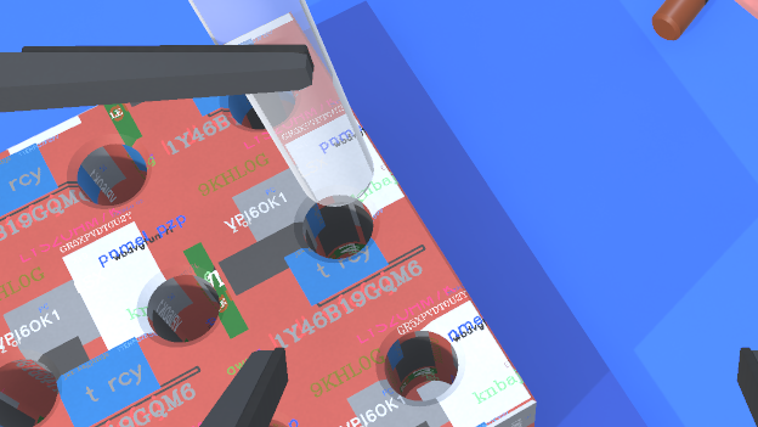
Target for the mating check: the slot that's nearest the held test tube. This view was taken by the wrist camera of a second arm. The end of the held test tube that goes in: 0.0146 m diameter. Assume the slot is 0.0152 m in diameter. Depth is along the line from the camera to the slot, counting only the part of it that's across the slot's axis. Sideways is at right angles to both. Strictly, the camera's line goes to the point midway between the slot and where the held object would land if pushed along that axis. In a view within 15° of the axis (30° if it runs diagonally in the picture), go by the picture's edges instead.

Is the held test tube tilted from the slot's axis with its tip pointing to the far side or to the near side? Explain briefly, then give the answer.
If it were straight, the held test tube would be seen about 30° from end-on
It's seen about 28° from end-on
Its tail end leans 30 - 28 = 2° to the near side, so its tip points to the far side
=> far side
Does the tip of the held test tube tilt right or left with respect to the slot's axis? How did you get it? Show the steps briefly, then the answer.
Tip at x=337, y=173
50 mm back along its center line: x=262, y=26
If it were straight, that would be at x=284, y=10
The difference has a component of 25.8 px left
At about 6.82 px/mm, that's 25.8 / 6.82 = 3.8 mm
Its tail end leans asin(3.8 / 50) = 4° that way, so its tip points right
=> right
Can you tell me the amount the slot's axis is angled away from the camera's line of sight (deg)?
27 deg
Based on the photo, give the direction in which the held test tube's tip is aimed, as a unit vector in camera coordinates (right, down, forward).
[0.06, 0.27, 0.96]
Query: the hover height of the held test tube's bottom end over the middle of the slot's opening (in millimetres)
21.3 mm
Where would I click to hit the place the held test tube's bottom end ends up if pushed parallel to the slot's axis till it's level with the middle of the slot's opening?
x=353, y=221
